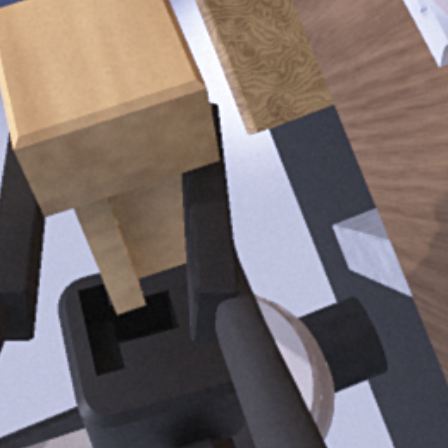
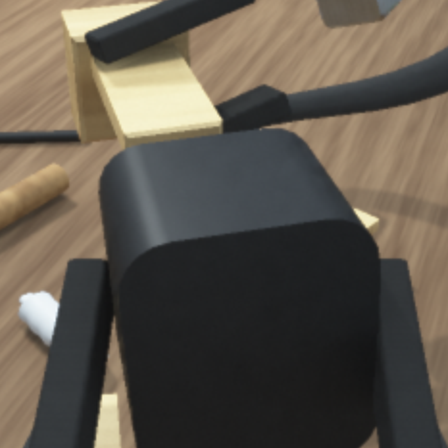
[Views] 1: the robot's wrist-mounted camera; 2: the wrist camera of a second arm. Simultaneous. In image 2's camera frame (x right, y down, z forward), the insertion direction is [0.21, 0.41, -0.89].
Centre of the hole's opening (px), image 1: (130, 320)
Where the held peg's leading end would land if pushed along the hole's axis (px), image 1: (160, 323)
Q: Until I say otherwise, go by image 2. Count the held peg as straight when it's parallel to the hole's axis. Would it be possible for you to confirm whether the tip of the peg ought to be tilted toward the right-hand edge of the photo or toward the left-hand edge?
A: It ought to be tilted toward the left-hand edge.
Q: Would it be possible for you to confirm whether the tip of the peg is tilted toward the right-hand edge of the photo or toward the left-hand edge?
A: It is tilted toward the right-hand edge.
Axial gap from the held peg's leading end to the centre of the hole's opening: 31.0 mm
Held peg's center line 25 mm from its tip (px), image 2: (148, 114)
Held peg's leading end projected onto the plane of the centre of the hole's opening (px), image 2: (206, 253)
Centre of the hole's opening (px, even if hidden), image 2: (188, 222)
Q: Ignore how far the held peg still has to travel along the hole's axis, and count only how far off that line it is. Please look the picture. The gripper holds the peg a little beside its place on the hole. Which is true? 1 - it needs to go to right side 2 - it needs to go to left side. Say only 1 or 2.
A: 2
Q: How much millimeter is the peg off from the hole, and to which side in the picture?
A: 0.9 mm to the right
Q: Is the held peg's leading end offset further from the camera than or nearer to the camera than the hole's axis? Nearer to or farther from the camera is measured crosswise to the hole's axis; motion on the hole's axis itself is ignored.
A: Further
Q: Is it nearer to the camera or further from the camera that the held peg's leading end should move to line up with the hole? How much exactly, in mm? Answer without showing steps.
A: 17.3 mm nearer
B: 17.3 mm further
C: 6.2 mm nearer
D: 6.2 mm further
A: C
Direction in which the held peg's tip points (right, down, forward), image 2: [0.28, 0.47, -0.83]
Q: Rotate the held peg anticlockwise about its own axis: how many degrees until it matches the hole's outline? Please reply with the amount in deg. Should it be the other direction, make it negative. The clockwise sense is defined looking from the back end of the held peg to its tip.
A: -1
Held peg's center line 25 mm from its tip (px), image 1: (129, 177)
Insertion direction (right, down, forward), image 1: [0.06, 0.63, 0.77]
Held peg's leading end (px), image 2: (176, 172)
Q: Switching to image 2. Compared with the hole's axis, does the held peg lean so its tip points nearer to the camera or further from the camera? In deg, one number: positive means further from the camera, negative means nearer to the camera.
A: 6
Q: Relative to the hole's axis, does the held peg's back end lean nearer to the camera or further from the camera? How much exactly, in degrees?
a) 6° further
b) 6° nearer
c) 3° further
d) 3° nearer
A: b
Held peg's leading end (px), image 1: (153, 255)
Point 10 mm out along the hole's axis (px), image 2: (178, 194)
